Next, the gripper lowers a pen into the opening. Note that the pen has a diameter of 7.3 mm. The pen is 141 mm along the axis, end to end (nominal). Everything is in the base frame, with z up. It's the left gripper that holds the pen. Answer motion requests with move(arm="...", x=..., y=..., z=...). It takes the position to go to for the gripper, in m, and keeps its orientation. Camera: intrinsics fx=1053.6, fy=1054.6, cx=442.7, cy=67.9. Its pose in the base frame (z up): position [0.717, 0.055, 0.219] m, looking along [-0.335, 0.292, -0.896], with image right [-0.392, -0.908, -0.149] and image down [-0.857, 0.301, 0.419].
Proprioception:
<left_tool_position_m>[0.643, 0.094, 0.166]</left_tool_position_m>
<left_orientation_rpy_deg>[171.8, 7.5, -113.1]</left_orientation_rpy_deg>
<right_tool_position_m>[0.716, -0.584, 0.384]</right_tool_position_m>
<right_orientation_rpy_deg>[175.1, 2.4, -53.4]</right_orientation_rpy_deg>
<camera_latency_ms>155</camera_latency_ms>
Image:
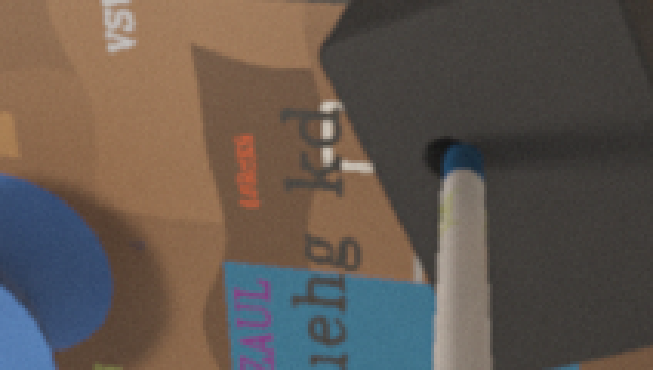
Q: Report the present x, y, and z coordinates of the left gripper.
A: [0.643, 0.094, 0.166]
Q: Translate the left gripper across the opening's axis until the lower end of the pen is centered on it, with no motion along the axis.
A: move(arm="left", x=0.643, y=0.098, z=0.166)
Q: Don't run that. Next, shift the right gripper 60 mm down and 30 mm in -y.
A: move(arm="right", x=0.716, y=-0.614, z=0.324)
